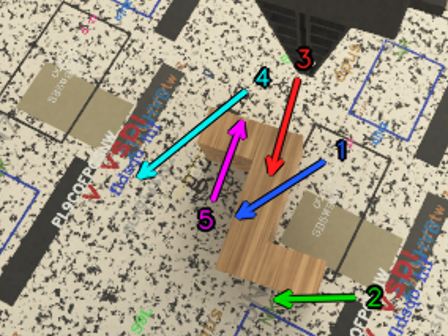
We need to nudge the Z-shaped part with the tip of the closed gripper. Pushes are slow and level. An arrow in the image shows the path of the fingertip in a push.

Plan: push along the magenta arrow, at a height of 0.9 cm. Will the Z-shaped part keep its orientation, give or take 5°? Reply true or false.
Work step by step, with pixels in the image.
The push goes from (213, 199) to (241, 122).
In the image, it goes mostly up.
The center of mass is at (262, 206).
The push's line passes left of the center of mass.
Pushing up, left of the center of mass, turns it clockwise.
Answer: false
